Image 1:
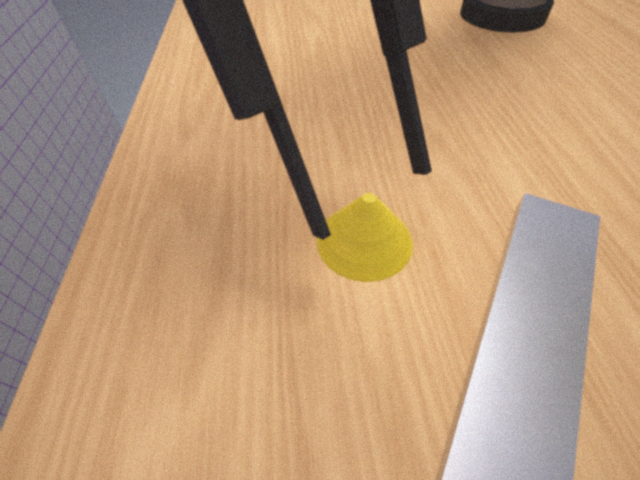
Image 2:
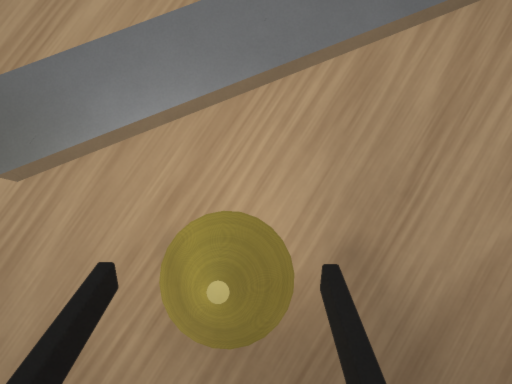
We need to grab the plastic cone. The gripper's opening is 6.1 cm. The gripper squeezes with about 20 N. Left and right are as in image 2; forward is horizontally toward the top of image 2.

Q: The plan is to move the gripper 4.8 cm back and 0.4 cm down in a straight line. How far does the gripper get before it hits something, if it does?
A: All the way
